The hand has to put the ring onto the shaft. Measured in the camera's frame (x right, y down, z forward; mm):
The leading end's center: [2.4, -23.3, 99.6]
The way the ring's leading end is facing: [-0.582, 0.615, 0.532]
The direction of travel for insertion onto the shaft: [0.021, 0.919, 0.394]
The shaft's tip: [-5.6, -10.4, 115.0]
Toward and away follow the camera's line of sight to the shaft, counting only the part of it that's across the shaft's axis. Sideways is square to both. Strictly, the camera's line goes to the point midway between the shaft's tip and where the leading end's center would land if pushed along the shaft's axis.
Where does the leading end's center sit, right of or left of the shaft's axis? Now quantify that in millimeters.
Right, 8.2 mm
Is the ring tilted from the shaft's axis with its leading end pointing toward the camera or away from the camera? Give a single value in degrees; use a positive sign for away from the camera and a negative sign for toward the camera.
19
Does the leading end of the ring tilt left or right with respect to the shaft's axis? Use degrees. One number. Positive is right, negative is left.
-36
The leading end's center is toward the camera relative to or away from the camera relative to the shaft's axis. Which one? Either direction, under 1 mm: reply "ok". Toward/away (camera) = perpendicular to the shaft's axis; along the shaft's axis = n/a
Toward
